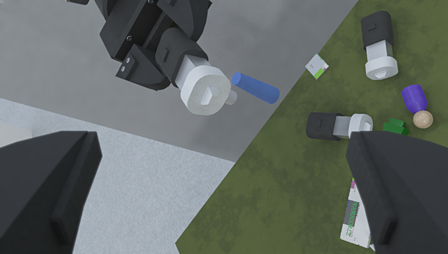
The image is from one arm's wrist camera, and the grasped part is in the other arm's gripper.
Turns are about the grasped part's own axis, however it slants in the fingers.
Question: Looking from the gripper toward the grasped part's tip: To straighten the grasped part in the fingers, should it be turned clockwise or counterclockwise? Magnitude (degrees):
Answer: counterclockwise, 12°
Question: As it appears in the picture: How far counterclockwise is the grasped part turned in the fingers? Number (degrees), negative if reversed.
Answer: +12
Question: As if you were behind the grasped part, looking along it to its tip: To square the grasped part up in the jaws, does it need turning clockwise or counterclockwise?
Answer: counterclockwise
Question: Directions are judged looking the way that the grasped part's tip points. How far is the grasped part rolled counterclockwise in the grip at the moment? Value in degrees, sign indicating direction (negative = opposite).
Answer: -12
